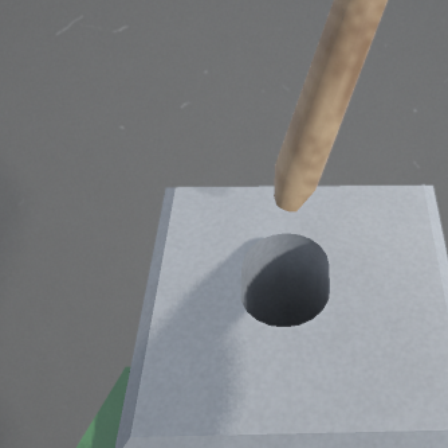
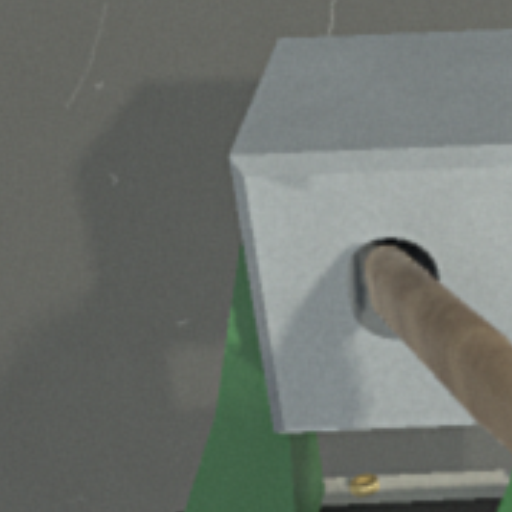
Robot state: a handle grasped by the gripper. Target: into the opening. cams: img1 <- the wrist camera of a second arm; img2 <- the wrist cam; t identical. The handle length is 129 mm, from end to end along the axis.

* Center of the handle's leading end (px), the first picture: (285, 202)
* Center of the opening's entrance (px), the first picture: (285, 277)
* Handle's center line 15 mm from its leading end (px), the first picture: (322, 103)
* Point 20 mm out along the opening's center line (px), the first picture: (282, 171)
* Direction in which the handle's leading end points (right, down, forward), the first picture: [-0.34, 0.89, 0.31]
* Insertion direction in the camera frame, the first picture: [-0.02, 0.74, 0.67]
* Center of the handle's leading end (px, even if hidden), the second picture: (382, 276)
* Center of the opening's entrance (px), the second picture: (394, 289)
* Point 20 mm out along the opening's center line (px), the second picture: (375, 386)
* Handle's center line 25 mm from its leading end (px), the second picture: (427, 318)
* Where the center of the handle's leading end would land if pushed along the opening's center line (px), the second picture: (389, 243)
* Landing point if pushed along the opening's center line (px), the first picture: (286, 238)
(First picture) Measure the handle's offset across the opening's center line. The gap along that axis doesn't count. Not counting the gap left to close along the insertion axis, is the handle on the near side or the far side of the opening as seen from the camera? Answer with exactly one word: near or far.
far
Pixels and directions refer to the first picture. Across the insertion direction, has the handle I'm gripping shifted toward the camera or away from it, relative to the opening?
It has shifted away from the camera.
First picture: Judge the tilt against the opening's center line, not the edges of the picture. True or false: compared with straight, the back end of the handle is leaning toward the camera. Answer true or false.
false
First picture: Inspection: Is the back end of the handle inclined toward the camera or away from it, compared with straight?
The back end is inclined 22° away from the camera.
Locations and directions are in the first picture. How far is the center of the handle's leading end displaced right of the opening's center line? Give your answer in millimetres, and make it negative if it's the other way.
0.4
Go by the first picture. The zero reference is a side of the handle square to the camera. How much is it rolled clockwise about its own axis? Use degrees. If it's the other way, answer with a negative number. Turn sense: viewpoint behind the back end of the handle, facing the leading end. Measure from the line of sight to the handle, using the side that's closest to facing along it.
-16
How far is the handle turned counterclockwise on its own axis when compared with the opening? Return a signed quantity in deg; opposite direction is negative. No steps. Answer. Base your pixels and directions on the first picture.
5
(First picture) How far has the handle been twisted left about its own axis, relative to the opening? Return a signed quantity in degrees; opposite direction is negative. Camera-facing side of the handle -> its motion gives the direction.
-5
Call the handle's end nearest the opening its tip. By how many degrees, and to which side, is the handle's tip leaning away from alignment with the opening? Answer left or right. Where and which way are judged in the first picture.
20 degrees, left
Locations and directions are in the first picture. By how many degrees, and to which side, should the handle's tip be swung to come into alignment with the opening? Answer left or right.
20 degrees, right
